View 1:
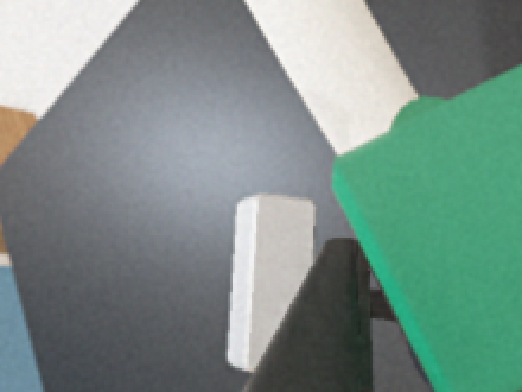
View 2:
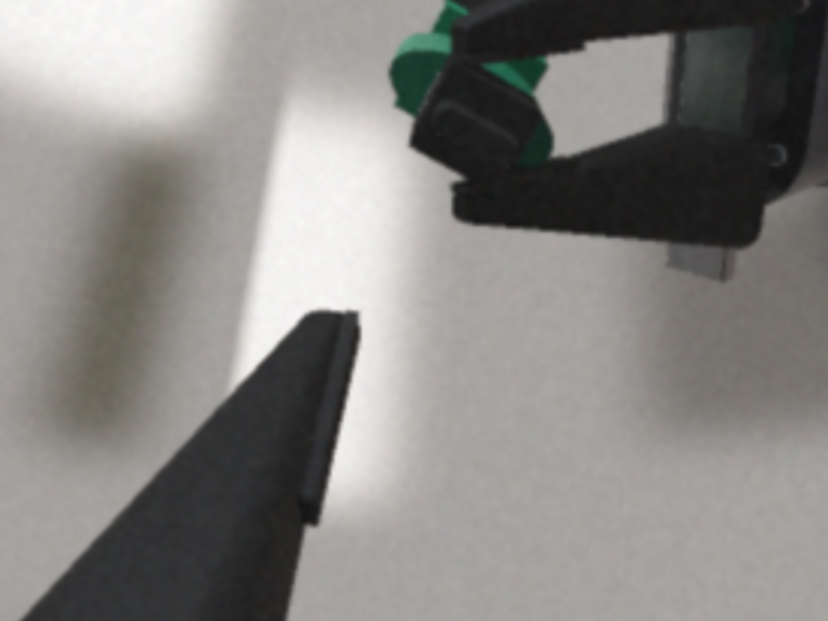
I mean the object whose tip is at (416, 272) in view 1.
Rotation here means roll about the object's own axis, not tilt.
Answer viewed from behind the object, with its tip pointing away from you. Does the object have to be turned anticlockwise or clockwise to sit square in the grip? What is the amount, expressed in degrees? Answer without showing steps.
Clockwise, 29.4 degrees
